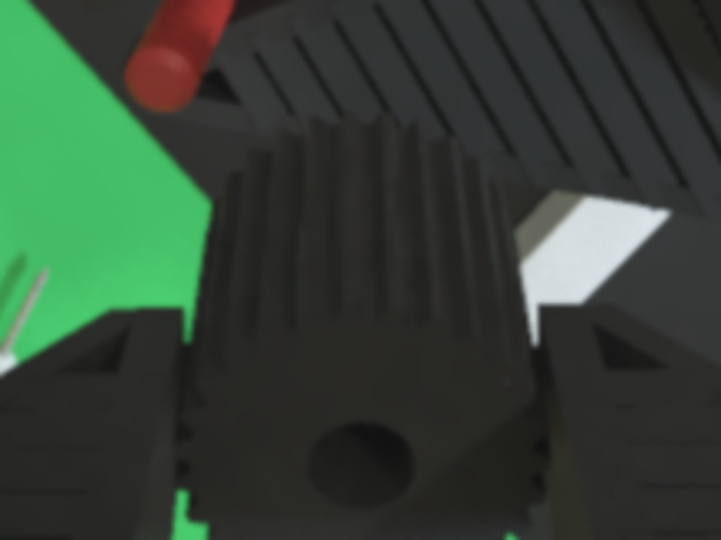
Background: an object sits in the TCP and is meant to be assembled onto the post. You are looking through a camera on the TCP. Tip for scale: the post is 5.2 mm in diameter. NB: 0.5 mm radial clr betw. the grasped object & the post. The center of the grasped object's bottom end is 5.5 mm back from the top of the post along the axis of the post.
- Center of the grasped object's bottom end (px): (360, 246)
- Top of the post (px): (157, 85)
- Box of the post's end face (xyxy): [133, 63, 182, 107]
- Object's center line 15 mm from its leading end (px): (361, 388)
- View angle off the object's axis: 34 degrees
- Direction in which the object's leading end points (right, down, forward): [0.00, -0.35, 0.94]
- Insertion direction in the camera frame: [0.12, -0.35, 0.93]
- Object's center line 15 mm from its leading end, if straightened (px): (331, 388)
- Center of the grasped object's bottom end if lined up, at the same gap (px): (139, 123)
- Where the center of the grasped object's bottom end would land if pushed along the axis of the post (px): (368, 203)
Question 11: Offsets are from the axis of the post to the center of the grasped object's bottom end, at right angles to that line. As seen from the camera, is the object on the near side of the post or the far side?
far
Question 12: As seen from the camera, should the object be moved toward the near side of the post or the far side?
near
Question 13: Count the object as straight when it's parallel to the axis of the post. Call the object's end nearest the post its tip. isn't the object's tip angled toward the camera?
no
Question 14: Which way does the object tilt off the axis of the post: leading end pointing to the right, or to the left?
Left
